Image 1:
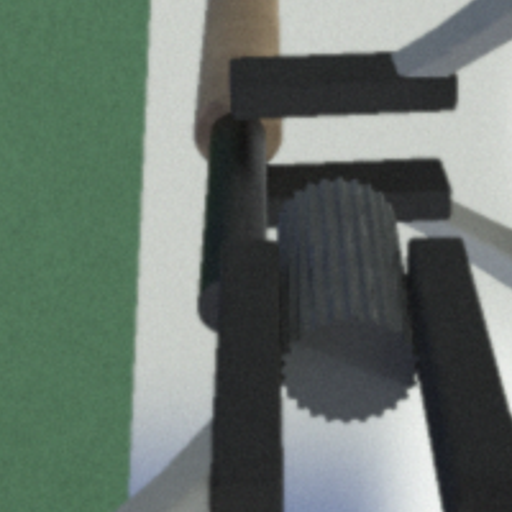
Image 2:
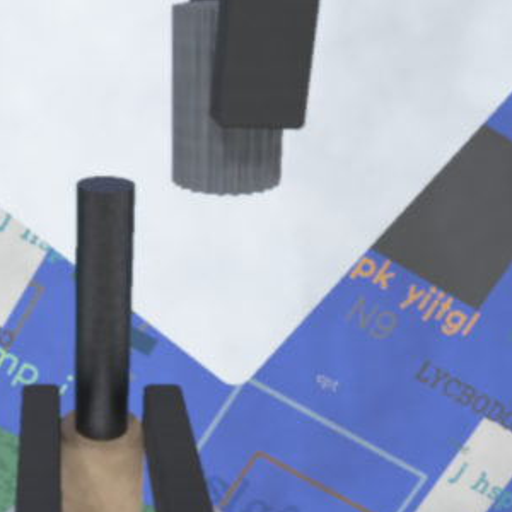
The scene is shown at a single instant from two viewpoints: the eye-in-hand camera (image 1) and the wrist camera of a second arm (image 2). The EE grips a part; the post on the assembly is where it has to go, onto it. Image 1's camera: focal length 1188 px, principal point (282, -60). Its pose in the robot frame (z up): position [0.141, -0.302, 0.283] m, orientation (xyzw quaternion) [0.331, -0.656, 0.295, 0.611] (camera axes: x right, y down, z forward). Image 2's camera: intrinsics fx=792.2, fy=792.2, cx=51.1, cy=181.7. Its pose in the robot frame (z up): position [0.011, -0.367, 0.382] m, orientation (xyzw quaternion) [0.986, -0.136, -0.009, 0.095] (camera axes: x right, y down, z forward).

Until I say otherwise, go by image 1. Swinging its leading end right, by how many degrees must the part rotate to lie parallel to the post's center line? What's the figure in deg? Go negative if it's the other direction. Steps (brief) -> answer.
Leading end at (336, 227)
20 mm back along its center line: (347, 350)
If it were straight, that would be at (348, 343)
The difference has a component of 0.5 px left
At about 9.77 px/mm, that's 0.5 / 9.77 = 0.1 mm
Its back end leans asin(0.1 / 20) = 0° that way
Final answer: 0
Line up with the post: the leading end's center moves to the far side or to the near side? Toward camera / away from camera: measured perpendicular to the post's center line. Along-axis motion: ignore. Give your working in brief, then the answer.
Image 1: leading end at (336, 227), post at (232, 307)
Image 2: leading end at (225, 180), post at (105, 183)
Let g be the gap along the axis, d the offset away from image 1's camera, and s the offset to the right in image 1
s ≈ 13.0 mm
In image 1 it looks -9.4 mm out along the axis: 0.63 g + 0.78 d - 0.05 s = -9.4
In image 2 it looks 0.8 mm out along the axis: 0.96 g - 0.03 d - 0.28 s = 0.8
Solving: g = 4.2 mm, d = -14.6 mm
Final answer: far side
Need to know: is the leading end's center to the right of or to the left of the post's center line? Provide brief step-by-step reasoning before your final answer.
Leading end at (336, 227), post at (232, 307)
Gap along the axis ≈ 4.3 mm
Pushed straight on, it lands at (334, 206)
Its miss has a component of 105.0 px right
Scale that way ≈ 8.1 px/mm
Offset = 105.0 / 8.1 = 13.0 mm
Final answer: right
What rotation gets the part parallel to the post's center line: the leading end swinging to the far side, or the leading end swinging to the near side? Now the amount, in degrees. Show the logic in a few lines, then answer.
Leading end at (336, 227)
20 mm back along its center line: (347, 350)
If it were straight, that would be at (348, 343)
The difference has a component of 6.7 px to the far side
At about 7.84 px/mm, that's 6.7 / 7.84 = 0.9 mm
Its back end leans asin(0.9 / 20) = 3° that way, so its leading end points to the near side
Final answer: far side, 3°
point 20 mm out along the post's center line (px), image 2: (108, 49)
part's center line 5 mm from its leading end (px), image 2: (226, 143)
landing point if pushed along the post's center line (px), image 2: (223, 210)
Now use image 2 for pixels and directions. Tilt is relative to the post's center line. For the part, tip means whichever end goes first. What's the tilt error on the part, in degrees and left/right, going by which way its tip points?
2° right
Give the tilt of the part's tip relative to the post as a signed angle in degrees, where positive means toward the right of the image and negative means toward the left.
+2°
